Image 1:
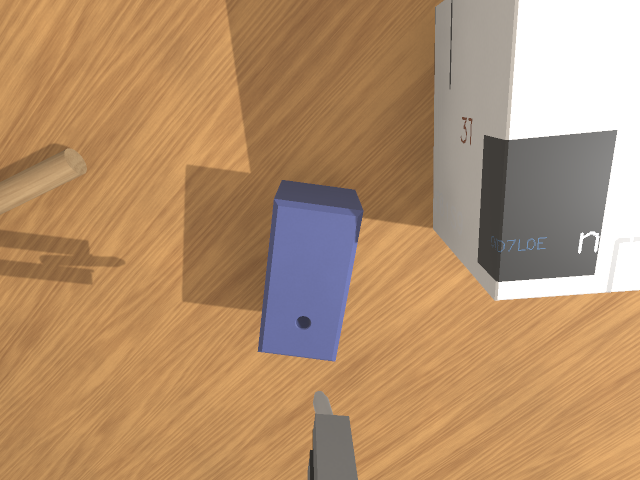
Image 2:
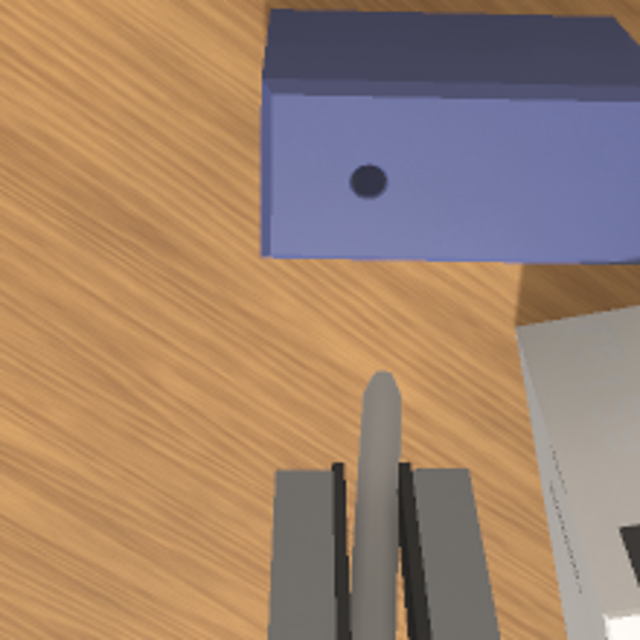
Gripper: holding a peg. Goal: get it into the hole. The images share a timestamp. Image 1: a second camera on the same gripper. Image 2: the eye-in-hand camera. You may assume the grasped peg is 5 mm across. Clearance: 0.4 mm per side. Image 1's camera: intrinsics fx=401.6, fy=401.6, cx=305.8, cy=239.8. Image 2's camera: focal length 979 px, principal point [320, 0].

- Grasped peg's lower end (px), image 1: [318, 394]
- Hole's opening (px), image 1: [303, 323]
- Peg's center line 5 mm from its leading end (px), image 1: [322, 407]
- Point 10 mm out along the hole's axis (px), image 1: [302, 336]
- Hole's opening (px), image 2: [368, 181]
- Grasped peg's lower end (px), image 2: [383, 377]
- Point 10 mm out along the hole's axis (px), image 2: [372, 213]
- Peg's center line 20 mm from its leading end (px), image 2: [376, 530]
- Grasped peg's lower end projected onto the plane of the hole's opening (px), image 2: [367, 215]
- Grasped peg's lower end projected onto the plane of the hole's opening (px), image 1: [318, 325]
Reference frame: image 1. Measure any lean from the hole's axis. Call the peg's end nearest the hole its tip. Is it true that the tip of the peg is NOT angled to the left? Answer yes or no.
no
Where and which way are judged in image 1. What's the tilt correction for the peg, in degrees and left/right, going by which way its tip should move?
13° right
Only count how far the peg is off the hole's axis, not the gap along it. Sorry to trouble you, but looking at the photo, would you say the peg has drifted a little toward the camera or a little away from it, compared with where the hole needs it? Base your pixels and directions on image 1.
away
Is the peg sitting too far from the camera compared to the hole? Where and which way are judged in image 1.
Yes
